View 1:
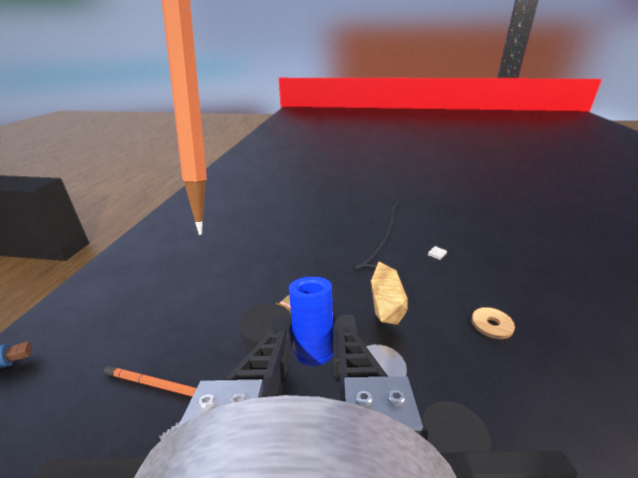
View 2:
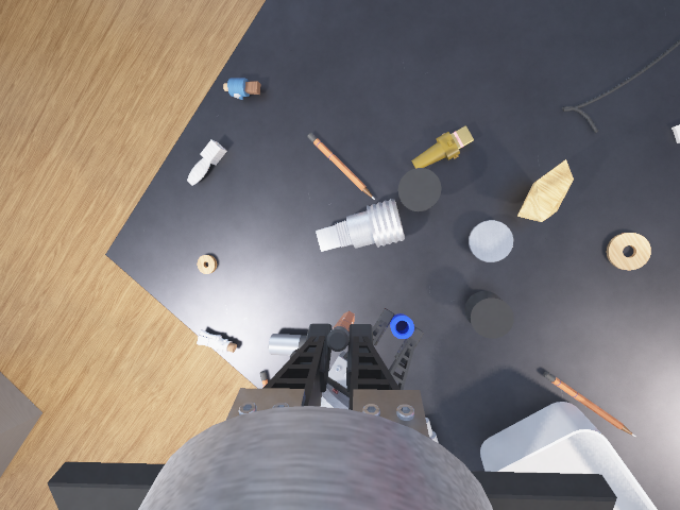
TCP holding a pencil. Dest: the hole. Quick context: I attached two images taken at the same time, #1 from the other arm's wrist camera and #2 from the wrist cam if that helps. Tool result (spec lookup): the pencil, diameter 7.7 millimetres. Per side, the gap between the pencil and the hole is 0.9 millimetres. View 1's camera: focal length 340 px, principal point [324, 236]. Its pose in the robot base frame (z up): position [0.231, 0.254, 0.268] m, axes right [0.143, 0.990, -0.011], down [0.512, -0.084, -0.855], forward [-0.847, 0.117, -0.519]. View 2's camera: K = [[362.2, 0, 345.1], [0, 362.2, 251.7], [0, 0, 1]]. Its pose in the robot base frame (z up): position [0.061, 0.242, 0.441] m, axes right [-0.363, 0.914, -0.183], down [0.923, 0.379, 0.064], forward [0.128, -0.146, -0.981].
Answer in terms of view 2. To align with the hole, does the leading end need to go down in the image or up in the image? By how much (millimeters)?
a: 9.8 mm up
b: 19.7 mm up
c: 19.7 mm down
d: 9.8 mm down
d
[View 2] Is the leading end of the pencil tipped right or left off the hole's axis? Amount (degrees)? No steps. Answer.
3° left
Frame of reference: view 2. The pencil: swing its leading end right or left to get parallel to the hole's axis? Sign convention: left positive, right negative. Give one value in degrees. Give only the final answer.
-3
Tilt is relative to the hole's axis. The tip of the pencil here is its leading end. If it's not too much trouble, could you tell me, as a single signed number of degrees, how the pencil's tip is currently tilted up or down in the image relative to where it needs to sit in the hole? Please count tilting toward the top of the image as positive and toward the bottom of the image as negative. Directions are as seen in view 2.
+2°
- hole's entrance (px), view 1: [310, 286]
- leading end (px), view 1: [200, 234]
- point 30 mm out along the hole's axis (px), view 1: [305, 211]
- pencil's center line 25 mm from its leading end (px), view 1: [192, 158]
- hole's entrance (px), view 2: [402, 327]
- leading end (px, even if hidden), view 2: [350, 314]
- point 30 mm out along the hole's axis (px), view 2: [404, 331]
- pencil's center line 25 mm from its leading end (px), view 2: [348, 318]
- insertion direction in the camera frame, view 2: [0.11, 0.12, 0.99]
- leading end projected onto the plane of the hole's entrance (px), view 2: [353, 313]
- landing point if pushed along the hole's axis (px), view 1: [212, 302]
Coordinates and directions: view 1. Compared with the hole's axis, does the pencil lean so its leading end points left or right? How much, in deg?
4° left
